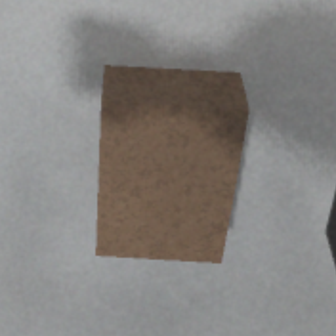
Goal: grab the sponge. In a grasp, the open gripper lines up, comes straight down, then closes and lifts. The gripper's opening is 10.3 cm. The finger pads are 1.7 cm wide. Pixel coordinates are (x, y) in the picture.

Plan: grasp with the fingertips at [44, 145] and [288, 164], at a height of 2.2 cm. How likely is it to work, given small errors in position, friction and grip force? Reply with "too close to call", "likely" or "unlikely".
likely
